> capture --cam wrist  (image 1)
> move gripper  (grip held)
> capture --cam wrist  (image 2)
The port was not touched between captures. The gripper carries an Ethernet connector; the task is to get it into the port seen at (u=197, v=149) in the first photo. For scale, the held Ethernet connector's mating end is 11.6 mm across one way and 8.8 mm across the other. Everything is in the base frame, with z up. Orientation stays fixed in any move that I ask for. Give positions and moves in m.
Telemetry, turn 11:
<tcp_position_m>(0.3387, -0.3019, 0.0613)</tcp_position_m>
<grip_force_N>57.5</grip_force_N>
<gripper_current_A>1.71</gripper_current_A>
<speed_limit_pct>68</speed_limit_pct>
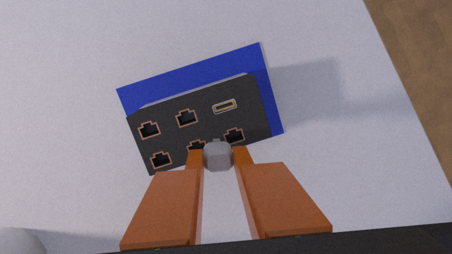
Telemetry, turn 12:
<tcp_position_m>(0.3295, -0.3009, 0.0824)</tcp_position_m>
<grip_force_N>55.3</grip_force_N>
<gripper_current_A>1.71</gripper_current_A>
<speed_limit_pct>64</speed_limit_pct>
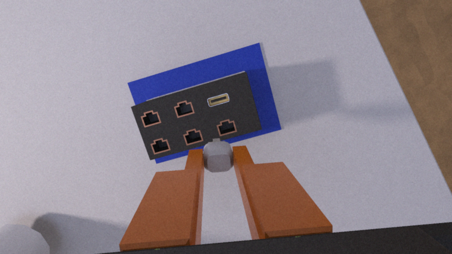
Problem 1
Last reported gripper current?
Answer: 1.71 A

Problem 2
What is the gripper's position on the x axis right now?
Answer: 0.3295 m

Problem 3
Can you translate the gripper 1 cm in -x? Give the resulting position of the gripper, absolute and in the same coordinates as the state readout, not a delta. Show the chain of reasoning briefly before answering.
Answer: Now at (0.3295, -0.3009, 0.0824)
Move by (-0.0100, 0.0000, 0.0000)
x: 0.3295 - 0.0100 = 0.3195
y: -0.3009 + 0.0000 = -0.3009
z: 0.0824 + 0.0000 = 0.0824
So: (0.3195, -0.3009, 0.0824)
